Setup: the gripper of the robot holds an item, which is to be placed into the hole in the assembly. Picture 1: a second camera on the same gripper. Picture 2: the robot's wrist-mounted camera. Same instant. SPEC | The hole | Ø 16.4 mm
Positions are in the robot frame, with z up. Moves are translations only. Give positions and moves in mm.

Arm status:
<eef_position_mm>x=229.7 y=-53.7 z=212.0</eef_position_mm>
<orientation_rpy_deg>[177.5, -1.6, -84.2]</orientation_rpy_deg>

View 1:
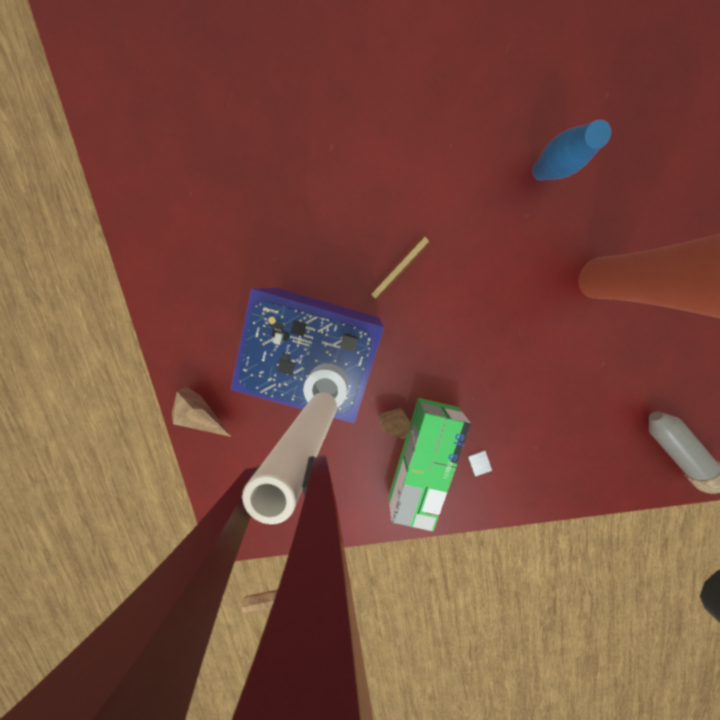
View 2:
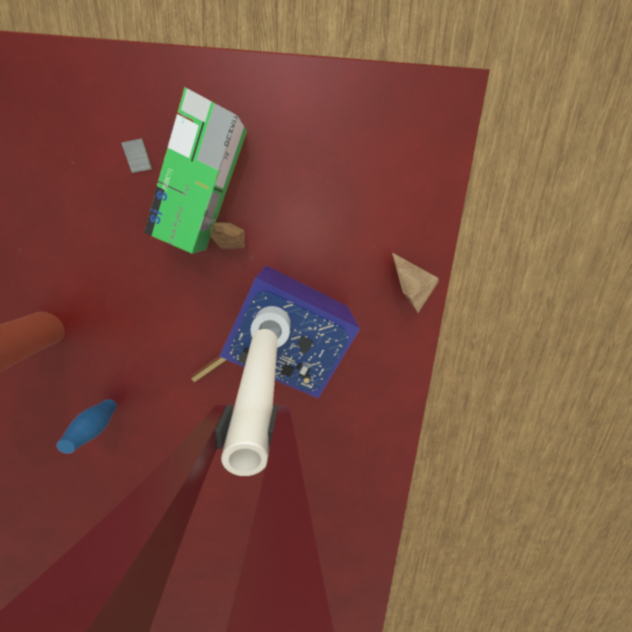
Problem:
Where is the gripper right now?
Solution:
x=229.7 y=-53.7 z=212.0
